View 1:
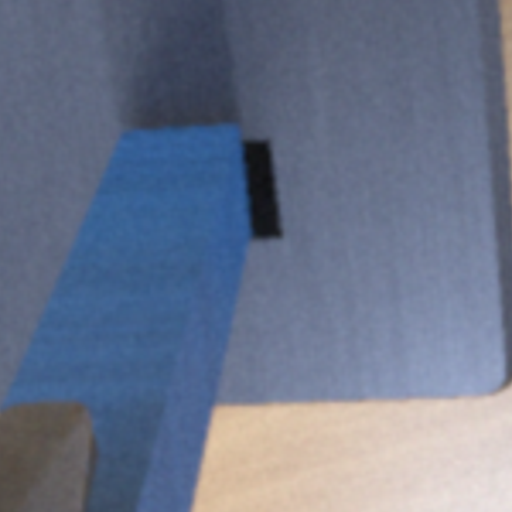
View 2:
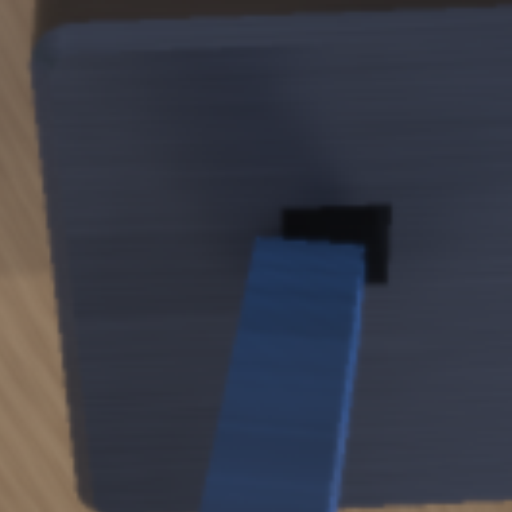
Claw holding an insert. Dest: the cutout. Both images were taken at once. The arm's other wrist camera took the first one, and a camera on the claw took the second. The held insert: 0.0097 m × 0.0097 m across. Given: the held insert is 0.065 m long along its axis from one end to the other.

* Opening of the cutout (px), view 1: (218, 192)
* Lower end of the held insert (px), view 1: (186, 182)
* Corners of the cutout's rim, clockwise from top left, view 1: (152, 145), (270, 138), (283, 239), (168, 244)
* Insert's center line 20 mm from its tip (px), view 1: (149, 300)
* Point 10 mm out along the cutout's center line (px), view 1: (205, 268)
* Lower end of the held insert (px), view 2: (309, 280)
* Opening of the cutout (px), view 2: (335, 247)
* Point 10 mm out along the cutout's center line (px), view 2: (345, 323)
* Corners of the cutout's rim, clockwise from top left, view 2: (281, 208), (391, 203), (387, 284), (281, 289)
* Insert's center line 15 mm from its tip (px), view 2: (290, 397)
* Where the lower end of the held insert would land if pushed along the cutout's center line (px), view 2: (307, 265)
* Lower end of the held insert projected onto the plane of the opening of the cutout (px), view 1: (189, 168)

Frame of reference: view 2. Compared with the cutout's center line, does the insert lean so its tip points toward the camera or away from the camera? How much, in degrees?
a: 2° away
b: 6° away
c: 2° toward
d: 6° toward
a

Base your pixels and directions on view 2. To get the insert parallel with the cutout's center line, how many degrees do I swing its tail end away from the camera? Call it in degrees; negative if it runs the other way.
2

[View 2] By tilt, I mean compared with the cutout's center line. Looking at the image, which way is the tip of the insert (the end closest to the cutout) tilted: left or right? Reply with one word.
right

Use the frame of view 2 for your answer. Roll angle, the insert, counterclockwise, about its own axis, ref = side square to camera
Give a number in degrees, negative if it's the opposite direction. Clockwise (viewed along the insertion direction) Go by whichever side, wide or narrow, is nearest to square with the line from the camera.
6

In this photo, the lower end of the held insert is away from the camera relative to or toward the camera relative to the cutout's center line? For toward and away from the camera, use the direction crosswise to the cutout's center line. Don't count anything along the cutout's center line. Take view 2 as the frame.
Away

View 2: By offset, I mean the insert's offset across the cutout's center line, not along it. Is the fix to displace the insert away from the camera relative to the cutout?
No
